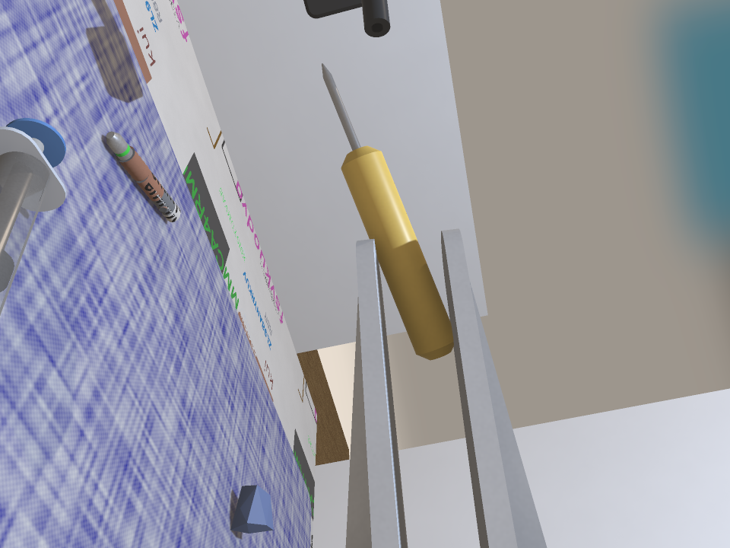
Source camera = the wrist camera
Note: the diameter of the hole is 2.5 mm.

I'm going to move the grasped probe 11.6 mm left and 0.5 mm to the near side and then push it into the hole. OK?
Not yet. That move goes the wrong way. Swing the grasped probe's back end 17 degrees left and 24 degrees to the near side, pivoting on its leading end. Move the grasped probe 11.6 mm right and 0.5 mm to the near side. Then guide it straight in.
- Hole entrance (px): (377, 27)
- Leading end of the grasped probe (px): (322, 63)
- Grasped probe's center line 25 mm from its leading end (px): (369, 180)
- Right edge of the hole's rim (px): (383, 27)
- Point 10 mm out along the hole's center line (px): (381, 66)
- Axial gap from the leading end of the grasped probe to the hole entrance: 7.4 mm
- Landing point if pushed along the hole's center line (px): (320, 34)
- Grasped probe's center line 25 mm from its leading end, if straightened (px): (329, 170)
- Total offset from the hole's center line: 11.6 mm
